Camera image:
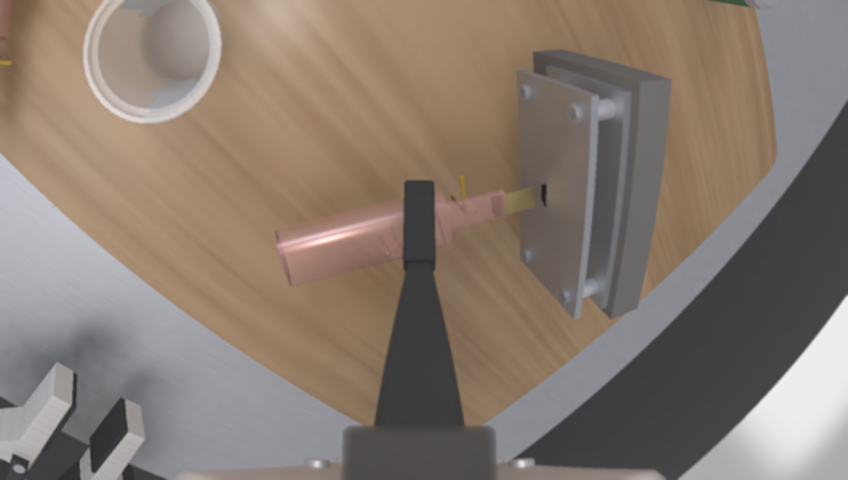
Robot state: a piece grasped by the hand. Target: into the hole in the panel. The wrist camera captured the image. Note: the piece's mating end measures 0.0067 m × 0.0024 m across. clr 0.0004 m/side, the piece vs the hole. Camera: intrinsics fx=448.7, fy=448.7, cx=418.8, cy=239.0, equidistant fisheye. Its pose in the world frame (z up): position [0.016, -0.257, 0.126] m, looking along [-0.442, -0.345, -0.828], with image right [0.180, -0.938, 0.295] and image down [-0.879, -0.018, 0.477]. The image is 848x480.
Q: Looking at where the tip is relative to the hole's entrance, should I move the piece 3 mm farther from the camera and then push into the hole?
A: No. That move goes the wrong way. Move the piece 3 mm closer to the camera. Then push it straight in.

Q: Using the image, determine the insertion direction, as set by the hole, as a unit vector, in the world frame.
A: [0.30, -0.95, 0.00]

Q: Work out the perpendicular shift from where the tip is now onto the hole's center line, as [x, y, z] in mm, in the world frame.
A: [1.1, 0.4, 2.6]

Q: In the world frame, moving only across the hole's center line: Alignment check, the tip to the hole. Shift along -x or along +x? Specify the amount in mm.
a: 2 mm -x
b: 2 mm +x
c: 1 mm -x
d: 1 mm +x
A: d
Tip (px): [533, 195]
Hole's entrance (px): [543, 194]
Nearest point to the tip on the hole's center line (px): [537, 195]
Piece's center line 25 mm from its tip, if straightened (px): [454, 215]
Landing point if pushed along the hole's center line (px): [539, 194]
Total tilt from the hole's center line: 0°
